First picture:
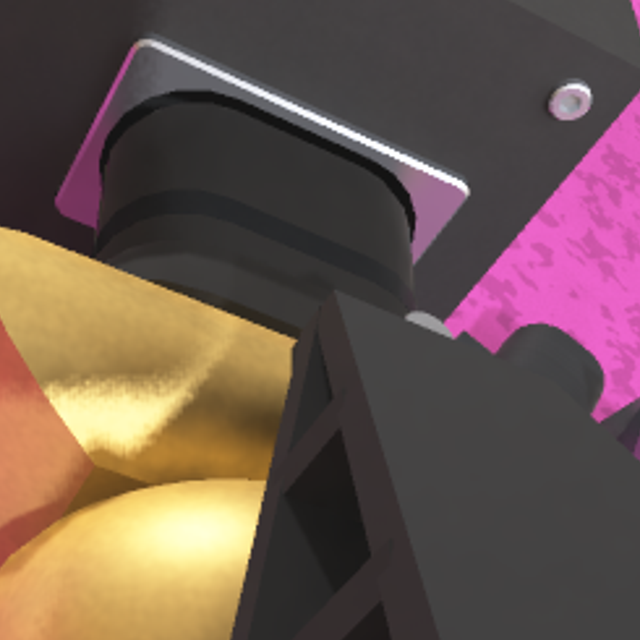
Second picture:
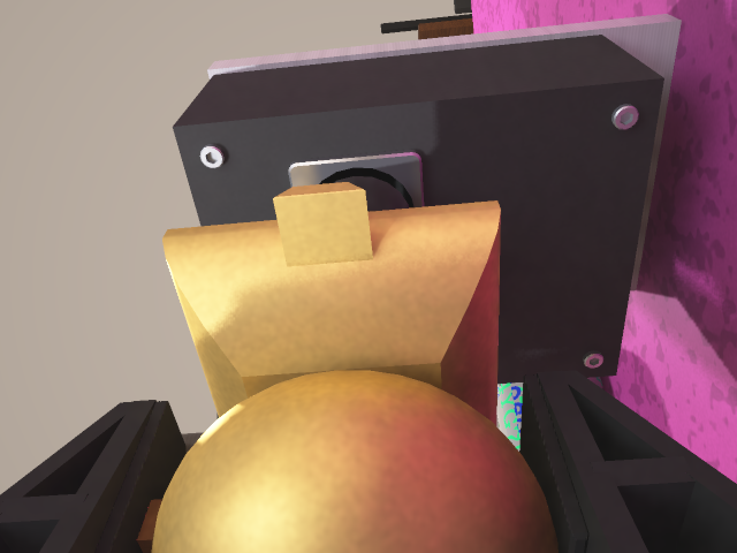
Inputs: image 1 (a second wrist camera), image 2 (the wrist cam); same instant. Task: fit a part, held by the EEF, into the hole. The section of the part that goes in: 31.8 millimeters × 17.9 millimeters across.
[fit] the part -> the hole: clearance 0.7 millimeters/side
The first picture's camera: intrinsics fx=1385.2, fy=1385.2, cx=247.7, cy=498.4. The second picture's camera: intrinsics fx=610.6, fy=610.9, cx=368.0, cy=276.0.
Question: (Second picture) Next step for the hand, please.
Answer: It's lined up and straight, so slide it straight in.
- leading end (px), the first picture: (259, 202)
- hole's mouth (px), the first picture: (259, 201)
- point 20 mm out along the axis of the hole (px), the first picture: (256, 339)
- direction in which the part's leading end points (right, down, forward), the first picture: [0.02, -0.76, 0.65]
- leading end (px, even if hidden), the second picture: (364, 253)
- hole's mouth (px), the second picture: (364, 252)
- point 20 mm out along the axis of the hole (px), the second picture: (363, 319)
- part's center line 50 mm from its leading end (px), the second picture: (358, 481)
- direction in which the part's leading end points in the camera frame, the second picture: [0.01, -0.55, 0.84]
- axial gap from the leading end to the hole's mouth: 0 mm
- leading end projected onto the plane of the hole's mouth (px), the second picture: (364, 252)
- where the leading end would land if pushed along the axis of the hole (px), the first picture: (259, 201)
